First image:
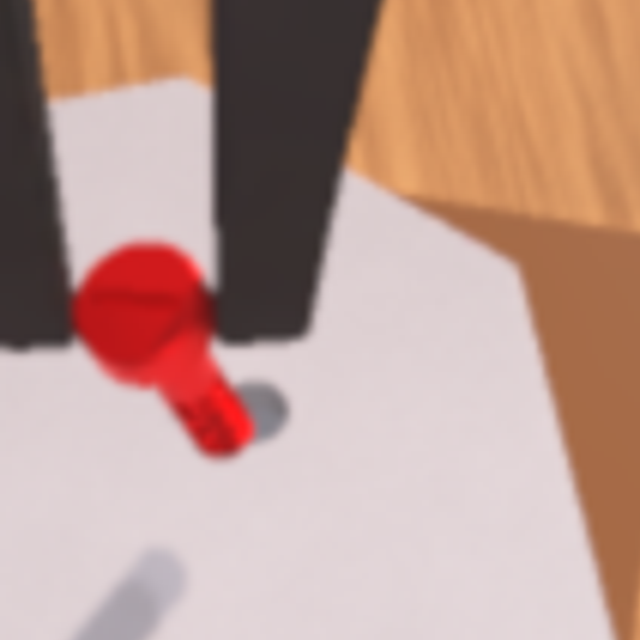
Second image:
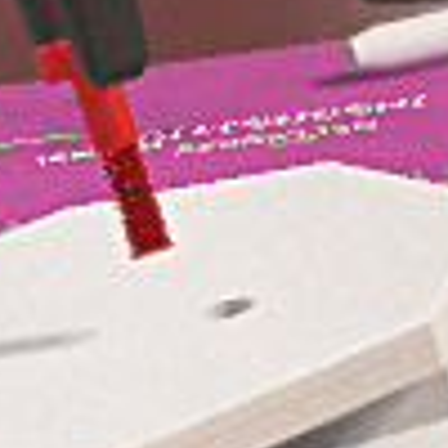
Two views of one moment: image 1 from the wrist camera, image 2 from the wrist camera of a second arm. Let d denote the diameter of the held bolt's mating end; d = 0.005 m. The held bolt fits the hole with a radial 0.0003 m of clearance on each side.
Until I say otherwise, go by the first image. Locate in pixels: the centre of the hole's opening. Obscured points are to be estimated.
x=254, y=411

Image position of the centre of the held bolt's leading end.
x=224, y=433

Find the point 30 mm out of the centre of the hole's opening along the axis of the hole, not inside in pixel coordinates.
x=233, y=224

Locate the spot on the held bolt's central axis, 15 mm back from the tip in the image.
x=168, y=348

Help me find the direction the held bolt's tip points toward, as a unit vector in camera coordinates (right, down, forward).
[0.24, 0.34, 0.91]

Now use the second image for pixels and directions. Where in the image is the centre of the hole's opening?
x=227, y=309

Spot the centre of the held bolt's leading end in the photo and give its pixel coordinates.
x=153, y=252

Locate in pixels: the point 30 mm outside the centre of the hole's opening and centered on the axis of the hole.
x=146, y=21

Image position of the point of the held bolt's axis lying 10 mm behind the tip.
x=121, y=156

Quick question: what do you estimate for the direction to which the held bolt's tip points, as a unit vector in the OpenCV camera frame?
[0.32, 0.94, 0.06]

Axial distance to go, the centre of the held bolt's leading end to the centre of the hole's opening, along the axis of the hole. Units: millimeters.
7.4 mm

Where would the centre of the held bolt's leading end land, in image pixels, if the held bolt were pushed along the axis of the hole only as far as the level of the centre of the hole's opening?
x=173, y=321

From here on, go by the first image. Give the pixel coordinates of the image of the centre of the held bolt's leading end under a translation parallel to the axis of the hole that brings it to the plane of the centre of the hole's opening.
x=229, y=471

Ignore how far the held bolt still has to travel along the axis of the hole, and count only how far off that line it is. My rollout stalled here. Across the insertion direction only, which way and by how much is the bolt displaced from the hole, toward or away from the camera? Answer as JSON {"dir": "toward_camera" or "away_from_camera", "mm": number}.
{"dir": "toward_camera", "mm": 4.9}

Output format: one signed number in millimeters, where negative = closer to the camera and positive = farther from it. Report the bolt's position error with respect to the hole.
-4.9

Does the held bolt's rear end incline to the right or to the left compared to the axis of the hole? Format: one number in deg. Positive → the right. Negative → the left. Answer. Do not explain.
-12

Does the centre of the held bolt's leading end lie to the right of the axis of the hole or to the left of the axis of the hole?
left

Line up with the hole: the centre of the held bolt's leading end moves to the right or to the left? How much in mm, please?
2.6 mm right

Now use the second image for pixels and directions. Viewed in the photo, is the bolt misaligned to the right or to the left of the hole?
Left

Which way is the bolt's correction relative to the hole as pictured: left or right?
Right
